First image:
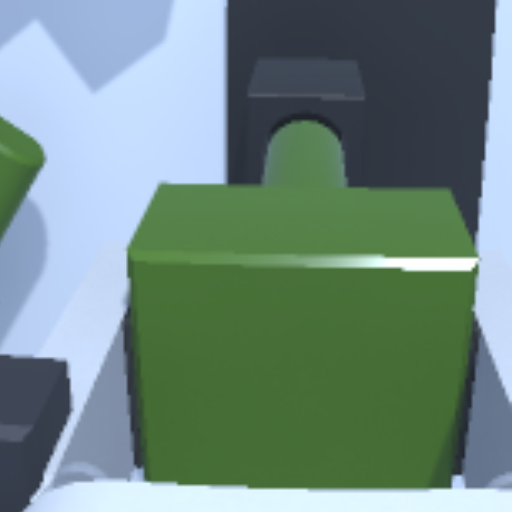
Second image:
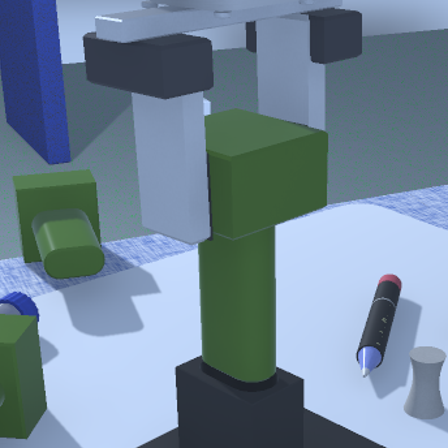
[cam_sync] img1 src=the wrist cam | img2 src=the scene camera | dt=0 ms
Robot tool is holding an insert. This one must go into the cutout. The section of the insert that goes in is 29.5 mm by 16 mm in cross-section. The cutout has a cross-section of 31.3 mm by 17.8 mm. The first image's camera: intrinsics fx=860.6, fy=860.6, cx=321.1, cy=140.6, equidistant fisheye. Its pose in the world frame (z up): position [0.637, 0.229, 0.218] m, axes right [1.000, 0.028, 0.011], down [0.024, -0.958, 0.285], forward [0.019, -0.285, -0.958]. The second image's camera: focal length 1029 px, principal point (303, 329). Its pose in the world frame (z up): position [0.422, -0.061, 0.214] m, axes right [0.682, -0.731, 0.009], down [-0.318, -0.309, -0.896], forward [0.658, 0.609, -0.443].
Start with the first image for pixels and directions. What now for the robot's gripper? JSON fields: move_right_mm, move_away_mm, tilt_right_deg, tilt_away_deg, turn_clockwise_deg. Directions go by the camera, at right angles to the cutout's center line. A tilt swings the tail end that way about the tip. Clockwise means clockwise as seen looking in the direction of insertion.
{"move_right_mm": 0.0, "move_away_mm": 0.0, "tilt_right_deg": 0, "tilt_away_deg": 0, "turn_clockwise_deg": 0}
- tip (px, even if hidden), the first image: (304, 186)
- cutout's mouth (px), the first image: (304, 182)
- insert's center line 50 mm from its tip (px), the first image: (301, 291)
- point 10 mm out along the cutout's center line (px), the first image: (303, 198)
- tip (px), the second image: (238, 366)
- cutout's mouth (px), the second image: (238, 372)
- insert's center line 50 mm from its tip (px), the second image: (236, 230)
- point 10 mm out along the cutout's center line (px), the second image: (238, 346)
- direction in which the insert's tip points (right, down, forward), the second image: [-0.01, 0.90, 0.44]
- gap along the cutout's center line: 0.24 cm
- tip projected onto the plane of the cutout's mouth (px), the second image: (238, 372)
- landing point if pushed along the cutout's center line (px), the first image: (304, 182)
